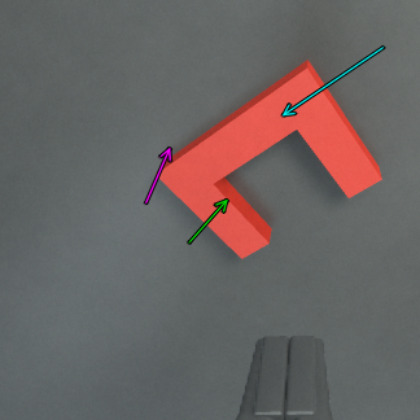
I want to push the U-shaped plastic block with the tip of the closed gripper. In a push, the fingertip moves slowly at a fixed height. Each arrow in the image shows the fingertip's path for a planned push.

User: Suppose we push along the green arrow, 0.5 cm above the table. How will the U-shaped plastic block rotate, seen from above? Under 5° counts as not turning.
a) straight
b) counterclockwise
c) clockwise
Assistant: a
